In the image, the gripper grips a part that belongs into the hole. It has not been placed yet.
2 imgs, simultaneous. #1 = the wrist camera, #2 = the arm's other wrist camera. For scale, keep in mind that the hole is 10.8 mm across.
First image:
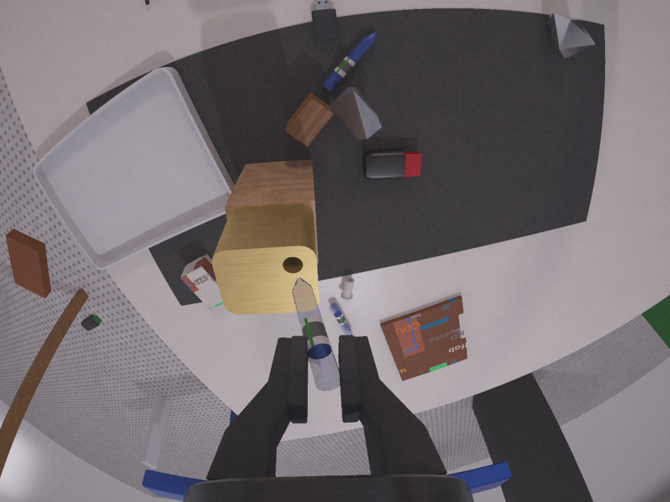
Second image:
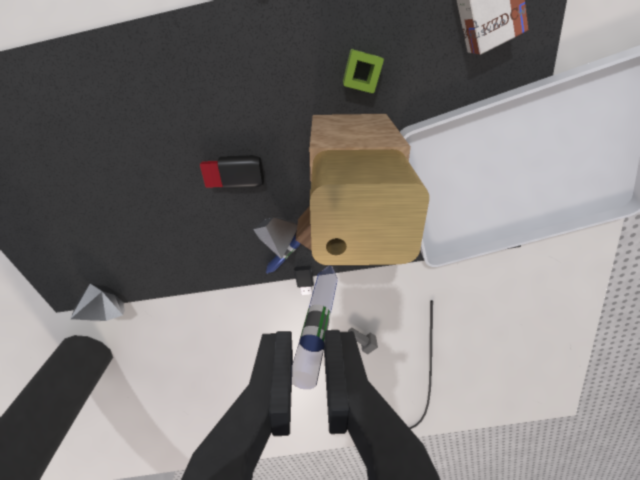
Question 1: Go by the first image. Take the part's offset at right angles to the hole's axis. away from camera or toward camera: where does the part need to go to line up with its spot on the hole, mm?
away from camera, 2.3 mm

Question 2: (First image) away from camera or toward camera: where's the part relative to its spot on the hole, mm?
toward camera, 2.3 mm

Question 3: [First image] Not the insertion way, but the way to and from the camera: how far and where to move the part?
2.3 mm farther from the camera

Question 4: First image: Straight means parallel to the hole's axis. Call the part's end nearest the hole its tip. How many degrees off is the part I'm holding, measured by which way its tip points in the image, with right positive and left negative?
-10°

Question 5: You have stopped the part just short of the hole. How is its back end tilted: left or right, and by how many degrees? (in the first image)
Right, 10°

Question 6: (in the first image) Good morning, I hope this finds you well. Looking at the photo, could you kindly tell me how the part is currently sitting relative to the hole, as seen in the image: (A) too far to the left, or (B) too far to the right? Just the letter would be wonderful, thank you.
B

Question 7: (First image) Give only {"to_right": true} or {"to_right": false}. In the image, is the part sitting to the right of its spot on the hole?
{"to_right": true}

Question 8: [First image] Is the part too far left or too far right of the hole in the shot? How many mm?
Right, 3.3 mm
